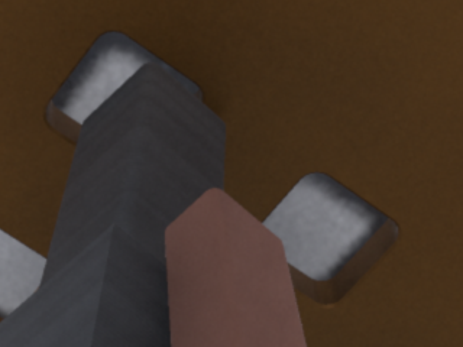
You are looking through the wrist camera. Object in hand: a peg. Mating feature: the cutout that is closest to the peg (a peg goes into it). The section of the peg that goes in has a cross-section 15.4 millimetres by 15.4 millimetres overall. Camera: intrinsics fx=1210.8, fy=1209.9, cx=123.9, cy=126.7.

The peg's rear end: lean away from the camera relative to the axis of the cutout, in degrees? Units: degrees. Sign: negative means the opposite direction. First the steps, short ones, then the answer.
Tip at (153, 127)
30 mm back along its center line: (135, 246)
If it were straight, that would be at (147, 231)
The difference has a component of 17.4 px away from the camera
At about 7.42 px/mm, that's 17.4 / 7.42 = 2.3 mm
Its rear end leans asin(2.3 / 30) = 4° that way, so its tip points toward the camera
Answer: +4
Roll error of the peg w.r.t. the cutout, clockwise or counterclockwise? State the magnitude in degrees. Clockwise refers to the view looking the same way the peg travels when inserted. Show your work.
Across its tip, its midline runs from (113, 92) to (192, 161)
Matched to the cutout, that would run from (108, 97) to (197, 157)
So it's rolled about 7° clockwise
Answer: clockwise, 7°
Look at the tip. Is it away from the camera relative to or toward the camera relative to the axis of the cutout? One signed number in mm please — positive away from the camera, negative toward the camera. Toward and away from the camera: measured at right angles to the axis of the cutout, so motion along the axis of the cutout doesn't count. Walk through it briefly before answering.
Tip at (153, 127), cutout at (123, 107)
Gap along the axis ≈ 2.5 mm
Pushed straight in, it lands at (153, 120)
Its miss has a component of 10.7 px away from the camera
Scale that way ≈ 6.47 px/mm
Offset = 10.7 / 6.47 = 1.7 mm
Answer: +1.7
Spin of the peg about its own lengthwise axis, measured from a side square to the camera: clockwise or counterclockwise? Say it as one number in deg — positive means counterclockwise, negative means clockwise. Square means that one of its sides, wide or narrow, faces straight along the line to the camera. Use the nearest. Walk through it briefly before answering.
Across its tip, its midline runs from (113, 92) to (192, 161)
Square to the camera, that would run from (99, 119) to (207, 135)
So it's rolled about 36° clockwise
Answer: -36
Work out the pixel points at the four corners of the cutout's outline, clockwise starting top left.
(108, 25), (210, 95), (137, 184), (37, 118)
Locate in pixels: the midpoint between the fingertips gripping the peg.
(124, 323)
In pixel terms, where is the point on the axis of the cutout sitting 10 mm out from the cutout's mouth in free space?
(120, 136)
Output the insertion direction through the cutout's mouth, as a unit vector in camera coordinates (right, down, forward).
[0.04, -0.41, 0.91]
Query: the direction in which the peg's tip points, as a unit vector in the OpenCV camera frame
[0.09, -0.47, 0.88]
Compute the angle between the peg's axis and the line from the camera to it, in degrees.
29°
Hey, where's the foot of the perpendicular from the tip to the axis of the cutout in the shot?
(122, 114)
